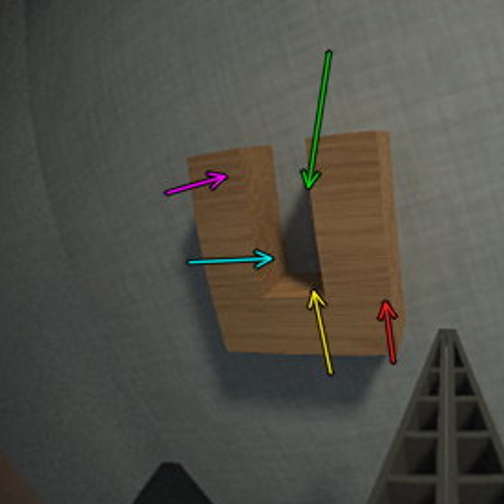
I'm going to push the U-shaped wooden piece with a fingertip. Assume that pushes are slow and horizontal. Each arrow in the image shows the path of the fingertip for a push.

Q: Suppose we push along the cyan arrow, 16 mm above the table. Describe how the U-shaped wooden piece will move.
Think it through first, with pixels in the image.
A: The push goes from (188, 262) to (271, 258).
In the image, it goes mostly right.
The center of mass is at (300, 255).
The push's line passes through the center of mass.
Pushing right, through the center of mass, slides it with almost no turn.
Answer: It slides along with almost no turn.
